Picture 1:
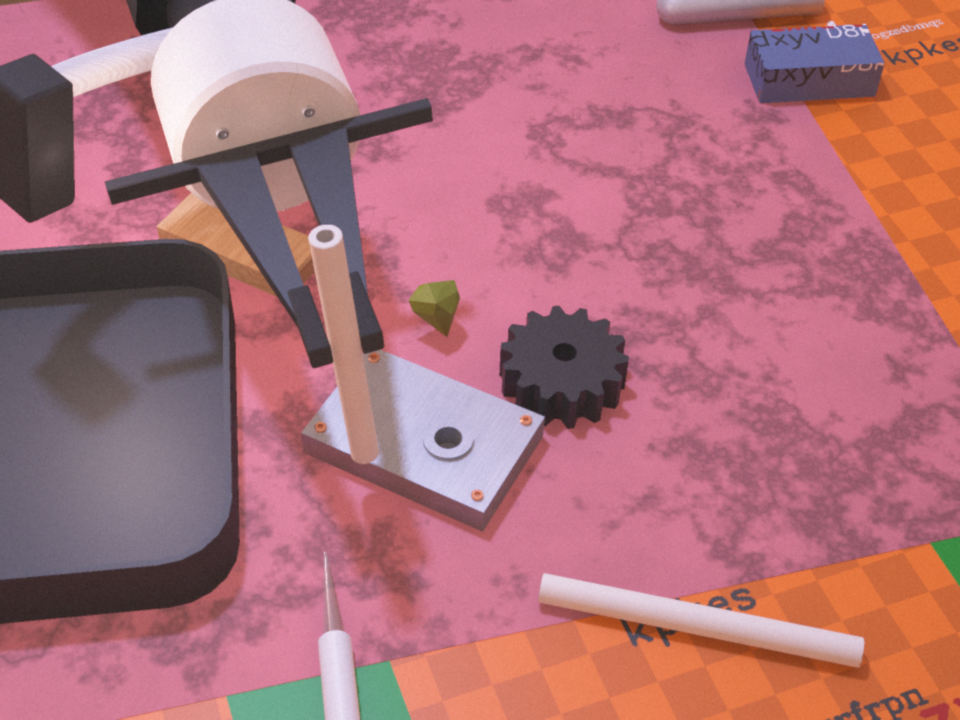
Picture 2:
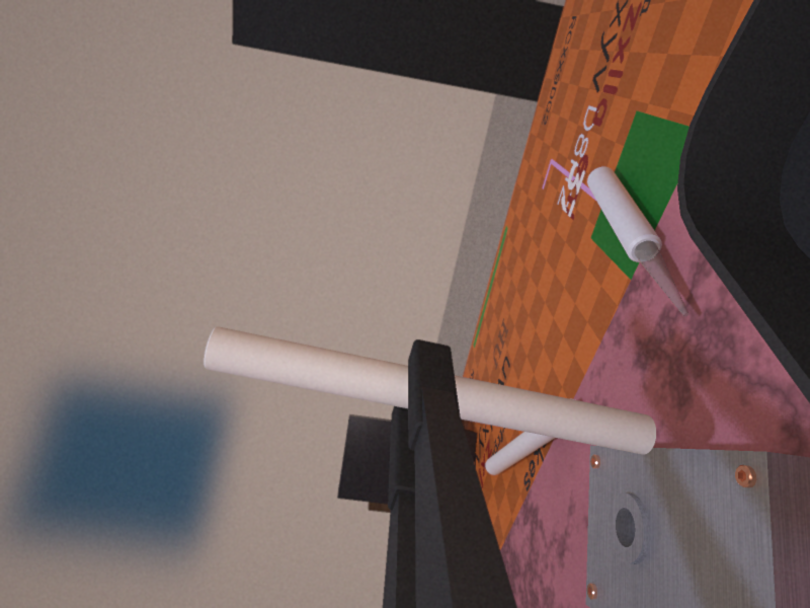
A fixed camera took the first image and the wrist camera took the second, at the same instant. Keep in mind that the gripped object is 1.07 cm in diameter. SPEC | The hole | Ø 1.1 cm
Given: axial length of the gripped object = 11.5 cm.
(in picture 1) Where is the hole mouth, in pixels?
(448, 437)
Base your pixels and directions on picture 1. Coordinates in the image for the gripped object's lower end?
(364, 452)
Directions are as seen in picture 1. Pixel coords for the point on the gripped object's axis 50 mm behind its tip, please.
(349, 367)
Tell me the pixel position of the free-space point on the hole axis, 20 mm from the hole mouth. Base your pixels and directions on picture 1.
(448, 404)
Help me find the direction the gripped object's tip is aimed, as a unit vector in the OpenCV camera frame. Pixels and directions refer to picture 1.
[0.05, 0.64, 0.77]
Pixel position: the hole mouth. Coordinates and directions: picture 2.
(625, 527)
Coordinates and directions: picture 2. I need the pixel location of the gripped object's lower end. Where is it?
(643, 434)
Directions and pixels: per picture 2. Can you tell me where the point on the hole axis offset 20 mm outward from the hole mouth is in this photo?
(560, 519)
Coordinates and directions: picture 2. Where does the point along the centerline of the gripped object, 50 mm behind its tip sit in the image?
(466, 398)
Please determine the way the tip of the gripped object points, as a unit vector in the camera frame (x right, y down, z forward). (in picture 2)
[0.97, 0.21, 0.12]
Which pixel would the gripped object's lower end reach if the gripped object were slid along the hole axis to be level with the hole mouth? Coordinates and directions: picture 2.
(668, 437)
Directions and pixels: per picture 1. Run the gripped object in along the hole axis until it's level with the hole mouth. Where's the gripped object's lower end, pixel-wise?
(365, 464)
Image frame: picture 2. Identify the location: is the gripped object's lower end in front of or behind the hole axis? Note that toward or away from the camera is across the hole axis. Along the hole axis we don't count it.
In front
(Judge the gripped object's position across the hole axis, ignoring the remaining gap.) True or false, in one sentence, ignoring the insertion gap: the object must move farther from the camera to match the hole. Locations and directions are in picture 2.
True, it must move farther from the camera.
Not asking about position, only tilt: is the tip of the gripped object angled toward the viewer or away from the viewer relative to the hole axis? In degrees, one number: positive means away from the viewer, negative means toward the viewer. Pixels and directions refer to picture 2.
3
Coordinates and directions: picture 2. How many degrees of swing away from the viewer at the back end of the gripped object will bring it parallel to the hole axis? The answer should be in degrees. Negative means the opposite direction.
3
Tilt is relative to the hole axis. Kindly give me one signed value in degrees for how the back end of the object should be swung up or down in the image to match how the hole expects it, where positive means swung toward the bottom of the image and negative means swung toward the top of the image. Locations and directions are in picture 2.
+3°
